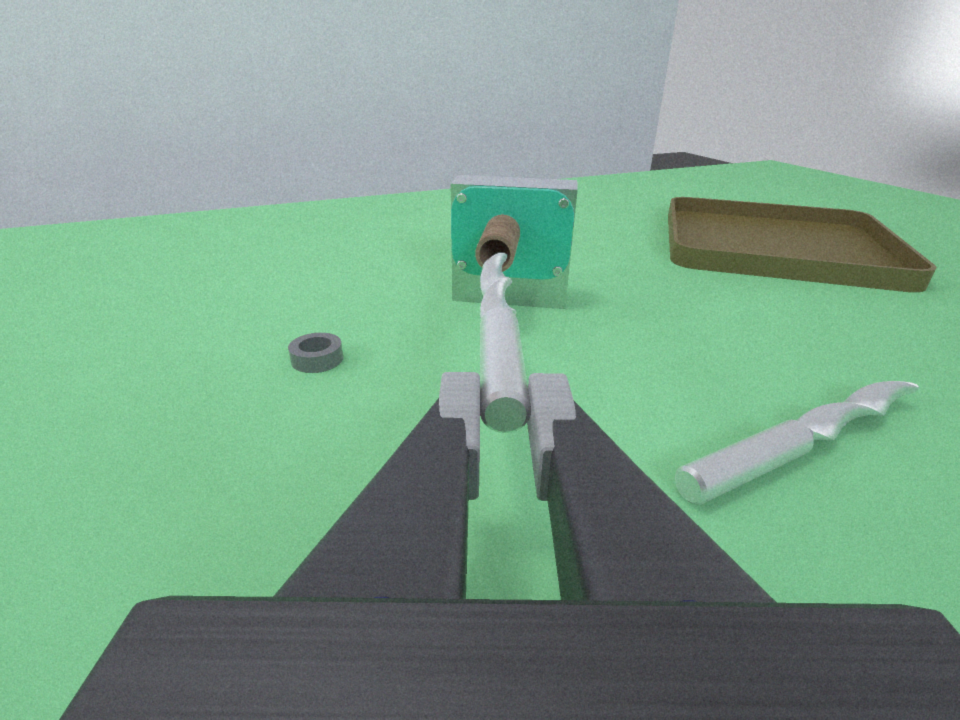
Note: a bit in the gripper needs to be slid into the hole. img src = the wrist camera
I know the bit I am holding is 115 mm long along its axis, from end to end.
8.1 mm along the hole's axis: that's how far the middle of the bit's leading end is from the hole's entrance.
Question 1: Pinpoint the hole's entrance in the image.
[494, 254]
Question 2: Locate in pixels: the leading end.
[494, 262]
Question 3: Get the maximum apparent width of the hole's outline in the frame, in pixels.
31
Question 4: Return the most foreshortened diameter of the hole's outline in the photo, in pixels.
30
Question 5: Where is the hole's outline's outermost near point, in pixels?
[499, 240]
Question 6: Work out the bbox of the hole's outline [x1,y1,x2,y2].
[479, 239, 510, 269]
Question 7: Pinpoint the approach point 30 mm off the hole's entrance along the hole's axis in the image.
[485, 280]
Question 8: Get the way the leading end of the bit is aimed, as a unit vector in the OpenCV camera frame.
[0.00, -0.47, 0.88]
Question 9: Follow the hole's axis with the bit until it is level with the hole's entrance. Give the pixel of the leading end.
[496, 255]
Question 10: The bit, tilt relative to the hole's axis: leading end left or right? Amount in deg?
7 deg left
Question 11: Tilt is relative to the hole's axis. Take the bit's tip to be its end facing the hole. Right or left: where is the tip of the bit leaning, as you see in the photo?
left
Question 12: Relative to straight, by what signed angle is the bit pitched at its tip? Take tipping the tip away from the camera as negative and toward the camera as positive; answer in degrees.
-5°
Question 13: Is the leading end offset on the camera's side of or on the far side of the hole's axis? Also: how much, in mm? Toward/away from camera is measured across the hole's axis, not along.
0 mm
